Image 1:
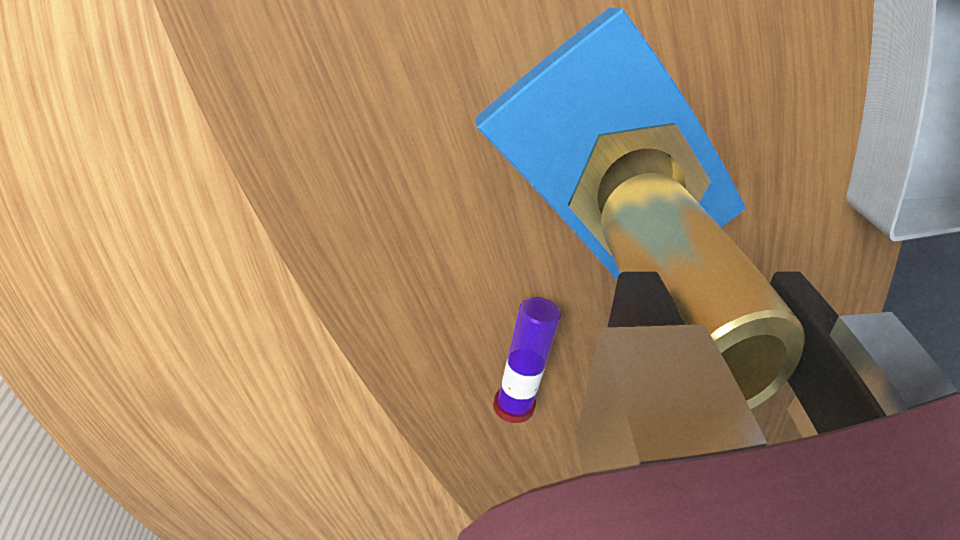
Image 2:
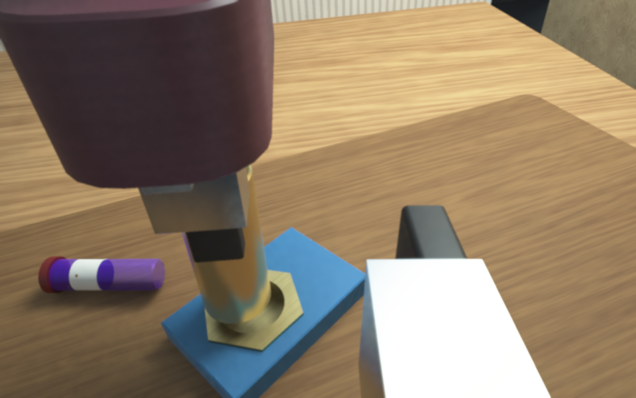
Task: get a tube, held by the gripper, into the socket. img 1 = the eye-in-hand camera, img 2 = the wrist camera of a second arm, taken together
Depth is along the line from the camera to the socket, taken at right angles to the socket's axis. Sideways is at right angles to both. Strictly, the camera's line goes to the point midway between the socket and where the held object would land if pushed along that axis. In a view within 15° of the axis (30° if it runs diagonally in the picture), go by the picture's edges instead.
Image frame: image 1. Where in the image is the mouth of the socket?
(642, 193)

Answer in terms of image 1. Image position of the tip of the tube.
(647, 218)

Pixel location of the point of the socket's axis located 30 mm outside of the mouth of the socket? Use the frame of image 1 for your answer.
(674, 234)

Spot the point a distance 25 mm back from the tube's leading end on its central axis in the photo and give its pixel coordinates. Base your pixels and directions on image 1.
(671, 254)

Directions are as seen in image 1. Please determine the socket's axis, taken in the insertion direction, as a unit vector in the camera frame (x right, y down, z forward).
[-0.02, -0.57, 0.82]

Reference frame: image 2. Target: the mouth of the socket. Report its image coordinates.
(251, 304)

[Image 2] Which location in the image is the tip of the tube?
(237, 295)

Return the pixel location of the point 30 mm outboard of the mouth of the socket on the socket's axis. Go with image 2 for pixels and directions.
(242, 265)

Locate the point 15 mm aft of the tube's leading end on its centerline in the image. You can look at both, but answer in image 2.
(233, 275)

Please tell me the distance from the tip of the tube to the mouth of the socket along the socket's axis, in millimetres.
7.8

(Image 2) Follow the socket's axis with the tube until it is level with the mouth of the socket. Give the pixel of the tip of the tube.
(240, 305)

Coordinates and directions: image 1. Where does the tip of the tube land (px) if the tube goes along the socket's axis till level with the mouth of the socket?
(640, 207)

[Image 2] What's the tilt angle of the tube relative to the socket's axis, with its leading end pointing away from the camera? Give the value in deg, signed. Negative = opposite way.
-1

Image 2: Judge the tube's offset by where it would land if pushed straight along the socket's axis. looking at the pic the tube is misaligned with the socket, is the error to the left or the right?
to the left

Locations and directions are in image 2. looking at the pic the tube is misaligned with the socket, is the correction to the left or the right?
to the right
